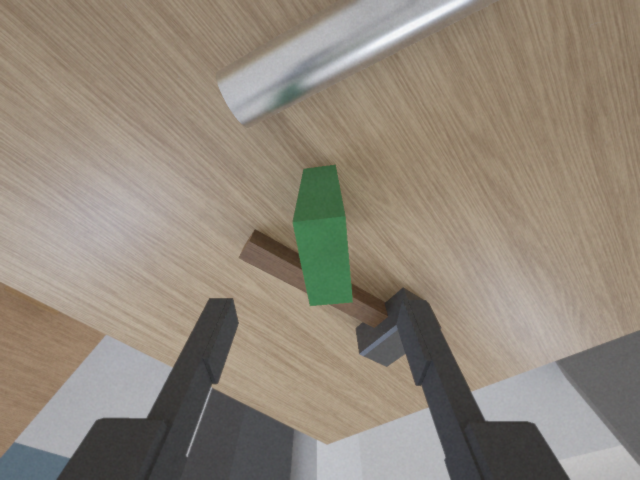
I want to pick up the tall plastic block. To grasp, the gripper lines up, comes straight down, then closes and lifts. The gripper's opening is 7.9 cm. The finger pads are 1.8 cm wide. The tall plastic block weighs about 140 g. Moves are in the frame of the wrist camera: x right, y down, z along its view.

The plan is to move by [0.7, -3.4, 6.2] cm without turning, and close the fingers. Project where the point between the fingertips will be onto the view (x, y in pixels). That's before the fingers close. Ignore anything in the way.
[328, 241]

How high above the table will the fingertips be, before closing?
5.0 cm

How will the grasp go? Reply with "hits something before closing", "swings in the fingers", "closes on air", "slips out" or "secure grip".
secure grip
